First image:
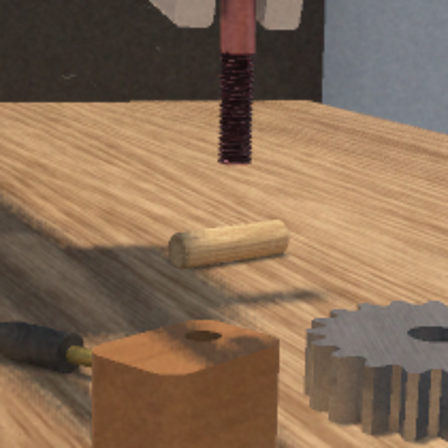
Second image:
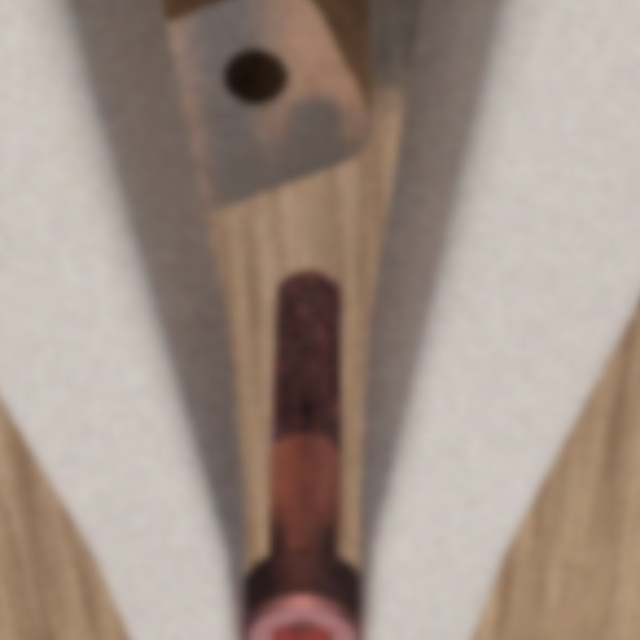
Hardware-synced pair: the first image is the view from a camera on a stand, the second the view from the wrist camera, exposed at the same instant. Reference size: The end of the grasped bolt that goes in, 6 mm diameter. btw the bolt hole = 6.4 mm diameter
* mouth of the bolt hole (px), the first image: (203, 335)
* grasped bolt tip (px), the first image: (234, 162)
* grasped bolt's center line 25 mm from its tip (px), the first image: (238, 16)
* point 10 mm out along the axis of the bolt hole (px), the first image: (204, 280)
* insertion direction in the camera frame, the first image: [-0.06, 0.98, 0.19]
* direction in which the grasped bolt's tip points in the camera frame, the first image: [-0.06, 0.97, 0.22]
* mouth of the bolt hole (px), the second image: (255, 77)
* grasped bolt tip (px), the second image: (308, 293)
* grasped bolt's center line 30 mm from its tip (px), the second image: (303, 562)
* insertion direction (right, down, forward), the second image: [-0.01, -0.82, 0.58]
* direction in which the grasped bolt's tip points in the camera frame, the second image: [0.01, -0.83, 0.55]
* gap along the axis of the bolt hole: 30.6 mm
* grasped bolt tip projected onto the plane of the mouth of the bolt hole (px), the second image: (307, 78)
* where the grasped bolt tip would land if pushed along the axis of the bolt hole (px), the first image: (230, 333)
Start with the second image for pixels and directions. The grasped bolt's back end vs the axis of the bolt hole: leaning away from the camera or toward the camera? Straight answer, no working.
away
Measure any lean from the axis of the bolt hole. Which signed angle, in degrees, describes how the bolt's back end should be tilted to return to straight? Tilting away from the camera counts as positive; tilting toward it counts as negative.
-2°
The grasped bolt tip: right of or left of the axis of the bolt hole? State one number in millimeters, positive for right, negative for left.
5.0
